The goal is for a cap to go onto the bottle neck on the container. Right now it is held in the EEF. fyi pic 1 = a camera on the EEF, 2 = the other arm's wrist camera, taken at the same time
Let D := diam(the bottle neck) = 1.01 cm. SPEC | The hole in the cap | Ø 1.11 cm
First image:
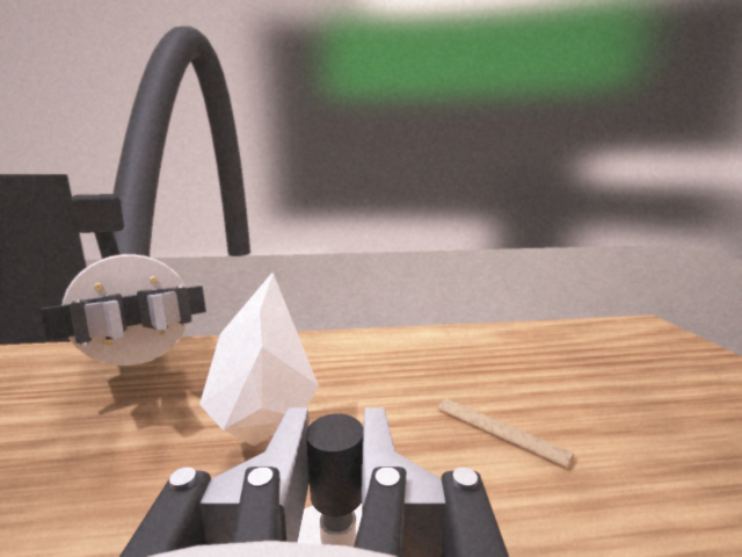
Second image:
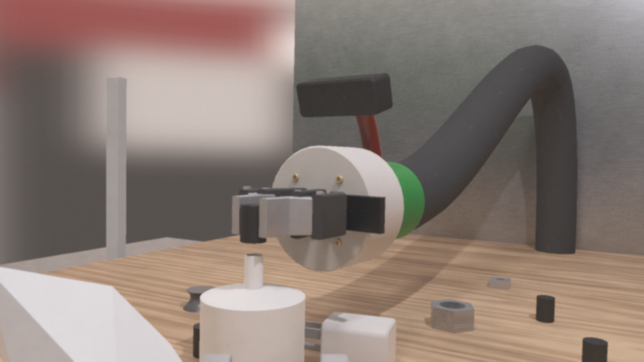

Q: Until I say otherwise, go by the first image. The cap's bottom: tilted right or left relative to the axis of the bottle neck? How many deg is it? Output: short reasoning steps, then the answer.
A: Bottom at (337, 494)
20 mm back along its center line: (335, 431)
If it were straight, that would be at (335, 431)
The difference has a component of 0.5 px left
At about 3.94 px/mm, that's 0.5 / 3.94 = 0.1 mm
Its upper end leans asin(0.1 / 20) = 0° that way
Answer: 0°
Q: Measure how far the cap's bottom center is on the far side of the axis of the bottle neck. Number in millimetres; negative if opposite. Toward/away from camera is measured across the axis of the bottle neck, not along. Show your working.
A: The first image: bottom at (337, 494), bottle neck at (338, 518)
The second image: bottom at (253, 241), bottle neck at (254, 254)
Let g be the gap along the axis, d the offset away from the first image's camera, and s the offset to the right in the first image
s ≈ 0.1 mm
In the first image it looks 5.6 mm out along the axis: 0.68 g + 0.73 d = 5.6
In the second image it looks 7.0 mm out along the axis: 0.98 g - 0.15 d + 0.11 s = 7.0
Solving: g = 7.3 mm, d = 0.9 mm
Answer: +0.9
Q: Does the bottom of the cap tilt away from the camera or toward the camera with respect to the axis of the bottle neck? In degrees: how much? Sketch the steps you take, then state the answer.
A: Bottom at (337, 494)
20 mm back along its center line: (335, 431)
If it were straight, that would be at (335, 431)
The difference has a component of 0.6 px toward the camera
At about 2.53 px/mm, that's 0.6 / 2.53 = 0.2 mm
Its upper end leans asin(0.2 / 20) = 1° that way, so its bottom points away from the camera
Answer: 1° away
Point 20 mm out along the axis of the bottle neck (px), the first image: (336, 457)
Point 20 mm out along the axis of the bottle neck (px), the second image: (254, 218)
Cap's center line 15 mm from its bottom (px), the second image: (253, 214)
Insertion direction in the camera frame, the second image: [-0.02, 1.00, 0.05]
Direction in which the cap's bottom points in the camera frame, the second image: [-0.03, 1.00, 0.04]
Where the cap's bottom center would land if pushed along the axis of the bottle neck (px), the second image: (252, 255)
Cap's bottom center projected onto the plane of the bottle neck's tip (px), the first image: (338, 515)
